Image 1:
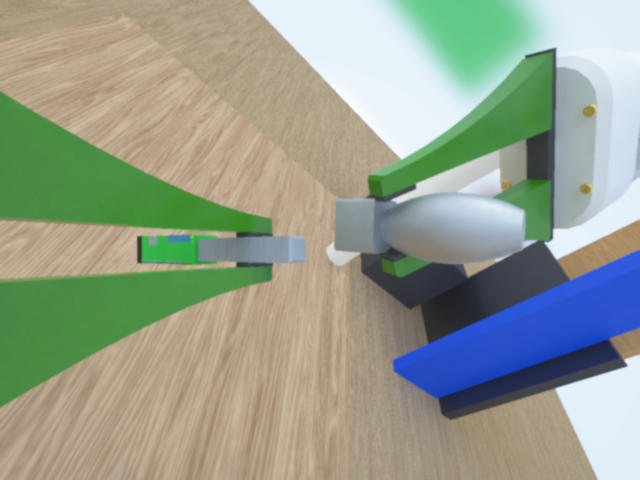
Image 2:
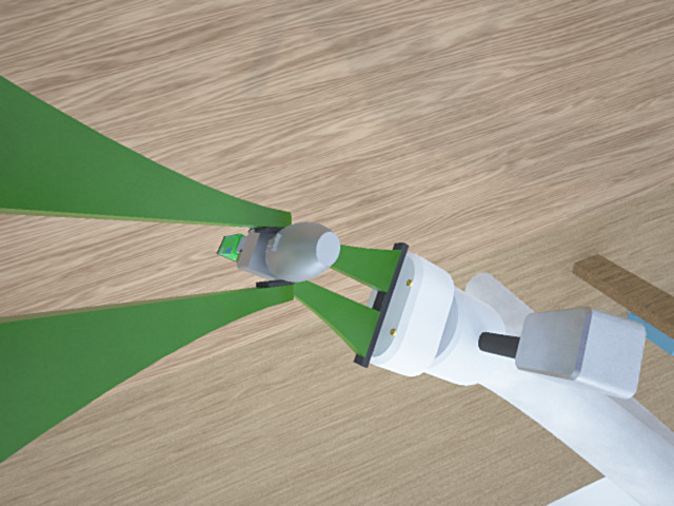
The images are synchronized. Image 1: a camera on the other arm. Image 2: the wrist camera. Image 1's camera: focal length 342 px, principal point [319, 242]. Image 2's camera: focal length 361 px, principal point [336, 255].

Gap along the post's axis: 17 mm
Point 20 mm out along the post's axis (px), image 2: [288, 245]
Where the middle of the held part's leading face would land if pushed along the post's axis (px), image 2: [251, 255]

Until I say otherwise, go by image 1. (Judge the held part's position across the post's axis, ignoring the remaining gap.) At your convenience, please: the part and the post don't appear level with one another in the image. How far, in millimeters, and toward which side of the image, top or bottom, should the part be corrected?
Toward the bottom, 9 mm

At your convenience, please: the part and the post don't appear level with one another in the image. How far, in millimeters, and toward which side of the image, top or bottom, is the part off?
Toward the top, 9 mm

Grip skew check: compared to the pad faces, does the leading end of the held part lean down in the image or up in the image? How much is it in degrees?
Up, 1.4°
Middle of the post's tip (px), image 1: [299, 249]

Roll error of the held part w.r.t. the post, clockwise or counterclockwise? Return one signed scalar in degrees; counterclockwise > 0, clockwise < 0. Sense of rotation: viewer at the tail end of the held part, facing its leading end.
2.5

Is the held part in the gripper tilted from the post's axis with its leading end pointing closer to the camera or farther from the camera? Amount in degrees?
Farther, 2.8°
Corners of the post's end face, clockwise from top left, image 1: [292, 238], [305, 239], [305, 260], [292, 260]
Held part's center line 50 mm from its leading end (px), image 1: [491, 229]
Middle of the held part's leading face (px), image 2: [261, 255]
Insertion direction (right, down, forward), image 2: [-0.49, 0.00, 0.87]
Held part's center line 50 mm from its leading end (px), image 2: [315, 250]
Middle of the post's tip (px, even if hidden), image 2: [274, 246]

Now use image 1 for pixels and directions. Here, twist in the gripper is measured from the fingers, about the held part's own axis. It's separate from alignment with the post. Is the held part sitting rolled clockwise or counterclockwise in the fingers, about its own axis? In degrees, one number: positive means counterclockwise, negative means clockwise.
-22.6
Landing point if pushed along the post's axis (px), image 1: [312, 226]

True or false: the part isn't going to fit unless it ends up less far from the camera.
True

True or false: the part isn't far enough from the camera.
False
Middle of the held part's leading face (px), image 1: [347, 225]

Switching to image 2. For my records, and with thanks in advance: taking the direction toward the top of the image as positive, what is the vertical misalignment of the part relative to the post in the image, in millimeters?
-5 mm
